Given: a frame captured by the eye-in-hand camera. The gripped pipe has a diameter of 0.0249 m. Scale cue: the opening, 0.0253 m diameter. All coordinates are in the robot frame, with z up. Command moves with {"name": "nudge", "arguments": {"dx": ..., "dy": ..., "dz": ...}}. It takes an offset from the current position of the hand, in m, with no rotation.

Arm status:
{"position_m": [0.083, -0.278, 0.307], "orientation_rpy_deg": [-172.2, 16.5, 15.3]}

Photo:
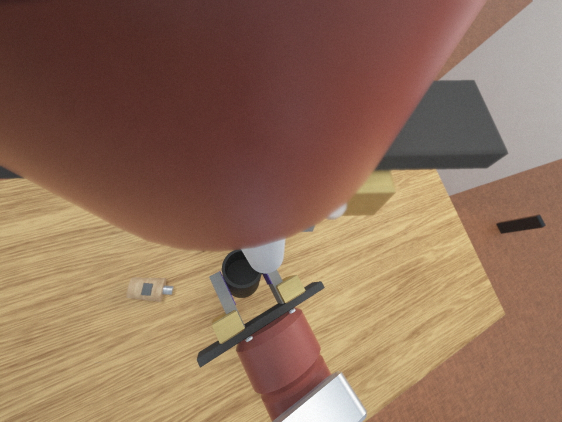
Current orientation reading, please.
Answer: [-172.2, 16.5, 15.3]
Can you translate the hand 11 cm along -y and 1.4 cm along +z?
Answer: {"name": "nudge", "arguments": {"dx": 0.000, "dy": -0.110, "dz": 0.014}}
